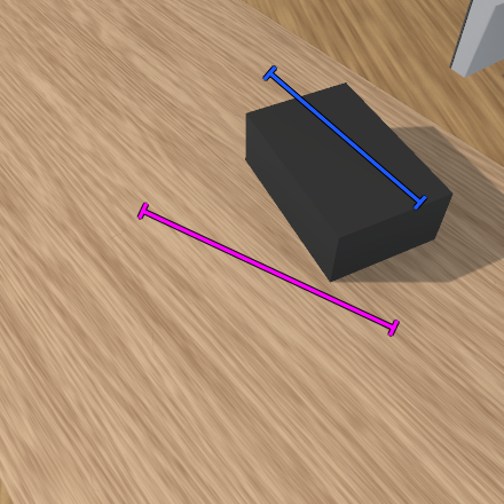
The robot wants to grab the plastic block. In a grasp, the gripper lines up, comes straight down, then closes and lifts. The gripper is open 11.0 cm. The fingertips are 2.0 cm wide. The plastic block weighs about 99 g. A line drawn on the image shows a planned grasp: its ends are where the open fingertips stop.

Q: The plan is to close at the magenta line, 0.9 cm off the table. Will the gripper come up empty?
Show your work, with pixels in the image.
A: Open fingertips: (142, 210) and (393, 327)
Way in: clear.
Between the pads: nothing. They close 0.3 cm to the side of it.
Answer: Yes.
